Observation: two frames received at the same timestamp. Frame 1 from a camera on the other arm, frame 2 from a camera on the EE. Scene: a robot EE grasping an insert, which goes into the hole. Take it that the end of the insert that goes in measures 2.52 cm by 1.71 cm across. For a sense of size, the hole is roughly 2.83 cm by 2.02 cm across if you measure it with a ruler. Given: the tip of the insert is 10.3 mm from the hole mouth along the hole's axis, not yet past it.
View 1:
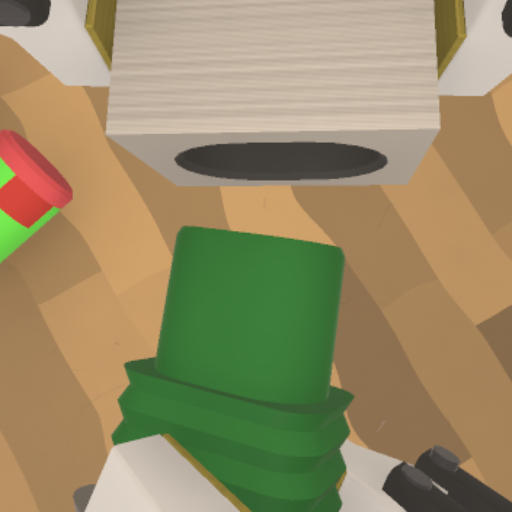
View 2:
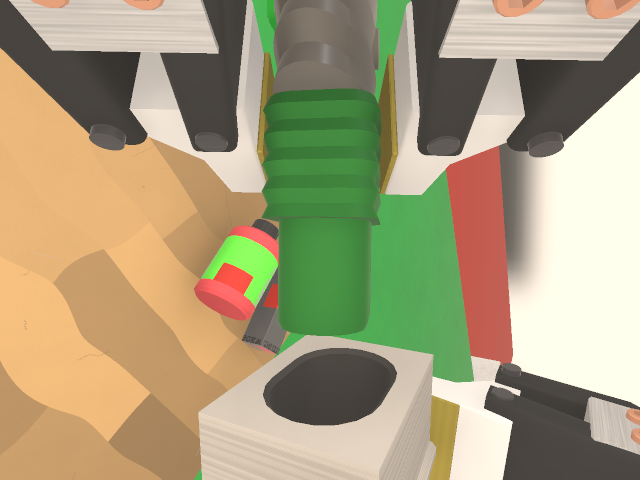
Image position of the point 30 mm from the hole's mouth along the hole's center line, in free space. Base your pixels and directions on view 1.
(277, 384)
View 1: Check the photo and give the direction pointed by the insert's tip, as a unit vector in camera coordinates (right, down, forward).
[0.14, -0.98, 0.16]
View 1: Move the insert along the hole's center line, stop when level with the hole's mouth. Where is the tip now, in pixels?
(262, 168)
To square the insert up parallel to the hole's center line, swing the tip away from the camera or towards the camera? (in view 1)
Away
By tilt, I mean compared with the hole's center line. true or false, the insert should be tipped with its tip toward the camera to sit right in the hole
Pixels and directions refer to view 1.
false
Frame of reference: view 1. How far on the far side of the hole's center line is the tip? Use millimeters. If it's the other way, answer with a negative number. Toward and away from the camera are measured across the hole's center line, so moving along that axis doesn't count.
3.3
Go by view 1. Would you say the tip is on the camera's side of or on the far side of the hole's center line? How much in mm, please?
Far side, 3.3 mm
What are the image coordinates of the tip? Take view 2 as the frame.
(326, 321)
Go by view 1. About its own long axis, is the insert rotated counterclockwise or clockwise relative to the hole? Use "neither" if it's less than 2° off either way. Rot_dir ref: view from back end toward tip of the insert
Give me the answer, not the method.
Counterclockwise
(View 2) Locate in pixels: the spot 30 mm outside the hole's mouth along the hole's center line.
(333, 225)
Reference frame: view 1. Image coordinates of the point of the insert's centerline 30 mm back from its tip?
(228, 455)
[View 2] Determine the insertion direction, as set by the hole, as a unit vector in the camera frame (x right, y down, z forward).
[0.00, 0.99, 0.15]
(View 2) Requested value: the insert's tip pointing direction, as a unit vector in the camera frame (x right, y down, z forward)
[-0.01, 1.00, 0.01]
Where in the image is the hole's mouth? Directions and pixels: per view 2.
(333, 379)
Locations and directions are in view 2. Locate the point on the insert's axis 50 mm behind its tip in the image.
(329, 70)
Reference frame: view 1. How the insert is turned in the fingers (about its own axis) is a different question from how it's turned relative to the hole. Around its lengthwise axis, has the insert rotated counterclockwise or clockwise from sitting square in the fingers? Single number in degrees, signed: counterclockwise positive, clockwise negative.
-9
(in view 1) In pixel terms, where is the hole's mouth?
(280, 163)
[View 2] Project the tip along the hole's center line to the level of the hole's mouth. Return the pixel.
(326, 369)
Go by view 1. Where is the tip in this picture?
(260, 237)
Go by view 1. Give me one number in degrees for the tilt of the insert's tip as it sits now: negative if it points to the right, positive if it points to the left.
-7°
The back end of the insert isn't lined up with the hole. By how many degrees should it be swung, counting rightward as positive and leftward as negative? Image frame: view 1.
+7°
